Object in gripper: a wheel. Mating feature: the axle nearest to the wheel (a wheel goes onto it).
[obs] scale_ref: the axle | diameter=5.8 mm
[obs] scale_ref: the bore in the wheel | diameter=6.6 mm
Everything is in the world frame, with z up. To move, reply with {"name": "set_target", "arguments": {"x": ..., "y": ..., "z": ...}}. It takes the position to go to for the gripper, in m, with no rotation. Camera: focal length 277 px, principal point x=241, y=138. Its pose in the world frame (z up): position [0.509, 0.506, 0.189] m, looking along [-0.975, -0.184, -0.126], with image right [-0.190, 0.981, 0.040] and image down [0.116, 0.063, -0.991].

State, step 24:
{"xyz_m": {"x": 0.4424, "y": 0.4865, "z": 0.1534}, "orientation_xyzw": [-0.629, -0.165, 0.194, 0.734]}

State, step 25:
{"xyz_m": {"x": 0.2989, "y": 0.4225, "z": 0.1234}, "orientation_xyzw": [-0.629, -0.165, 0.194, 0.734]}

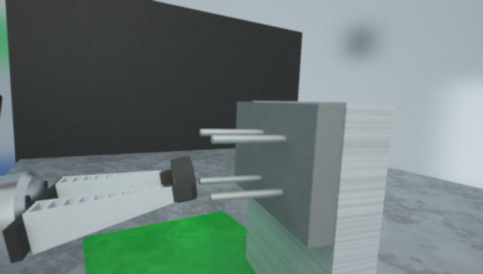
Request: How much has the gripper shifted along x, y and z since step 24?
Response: {"x": -0.1435, "y": -0.0640, "z": -0.0300}
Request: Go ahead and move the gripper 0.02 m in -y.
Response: {"name": "set_target", "arguments": {"x": 0.2989, "y": 0.4025, "z": 0.1234}}
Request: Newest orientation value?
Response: [-0.629, -0.165, 0.194, 0.734]
